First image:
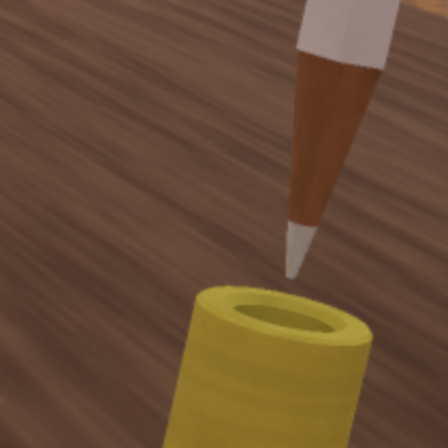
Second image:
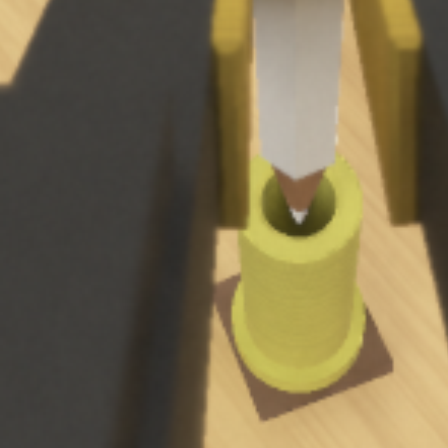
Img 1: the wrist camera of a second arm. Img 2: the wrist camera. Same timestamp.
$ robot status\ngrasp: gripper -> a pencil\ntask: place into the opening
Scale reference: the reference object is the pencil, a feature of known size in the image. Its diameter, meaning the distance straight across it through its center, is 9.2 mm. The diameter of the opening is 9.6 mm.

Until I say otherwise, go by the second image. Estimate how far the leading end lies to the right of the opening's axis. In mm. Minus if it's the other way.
0.0

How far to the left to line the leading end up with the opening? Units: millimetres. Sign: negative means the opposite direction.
0.0

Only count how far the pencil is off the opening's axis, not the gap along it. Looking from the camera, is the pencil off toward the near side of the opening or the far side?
Near side

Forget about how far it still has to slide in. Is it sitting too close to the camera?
Yes
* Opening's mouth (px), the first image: x=285, y=312
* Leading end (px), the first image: x=290, y=277
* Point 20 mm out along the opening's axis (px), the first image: x=335, y=96
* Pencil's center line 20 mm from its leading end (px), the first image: x=339, y=64
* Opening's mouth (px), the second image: x=298, y=197
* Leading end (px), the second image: x=299, y=218
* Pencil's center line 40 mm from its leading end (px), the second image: x=299, y=48
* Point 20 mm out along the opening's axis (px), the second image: x=299, y=122
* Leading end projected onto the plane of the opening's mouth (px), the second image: x=299, y=226
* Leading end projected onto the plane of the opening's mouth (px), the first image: x=284, y=302

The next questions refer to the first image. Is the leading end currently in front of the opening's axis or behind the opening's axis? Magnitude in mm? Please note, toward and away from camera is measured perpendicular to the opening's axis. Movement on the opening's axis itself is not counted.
Behind, 3.8 mm
